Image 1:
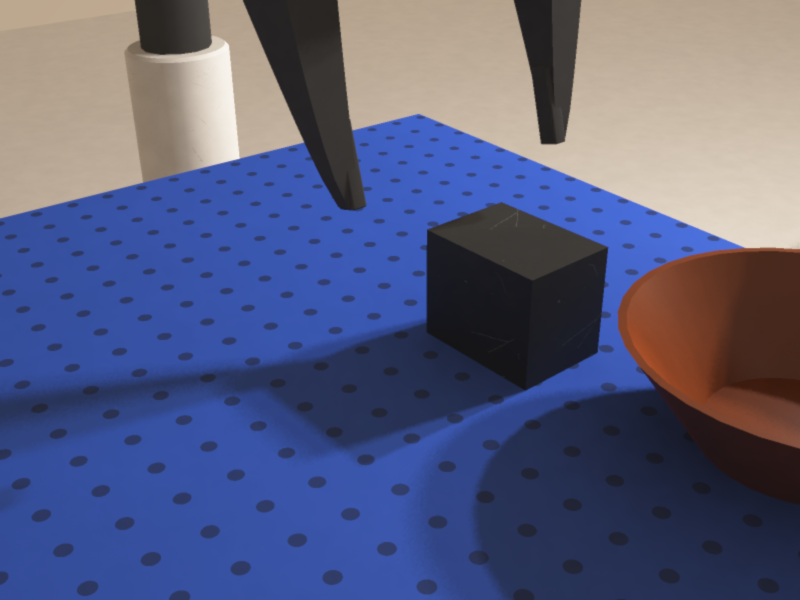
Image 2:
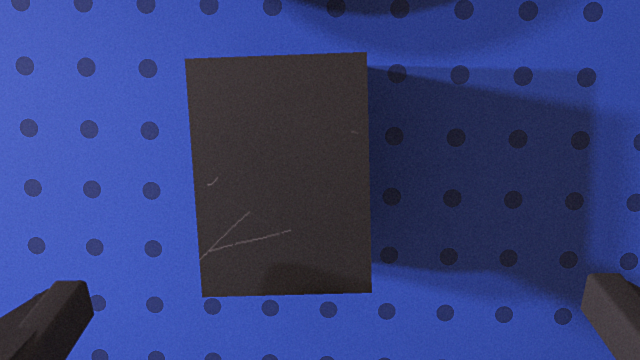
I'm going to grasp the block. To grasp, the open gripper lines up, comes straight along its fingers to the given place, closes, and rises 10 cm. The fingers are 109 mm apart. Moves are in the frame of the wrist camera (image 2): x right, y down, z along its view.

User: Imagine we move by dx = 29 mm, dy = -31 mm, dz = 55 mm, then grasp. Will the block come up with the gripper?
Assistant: No.
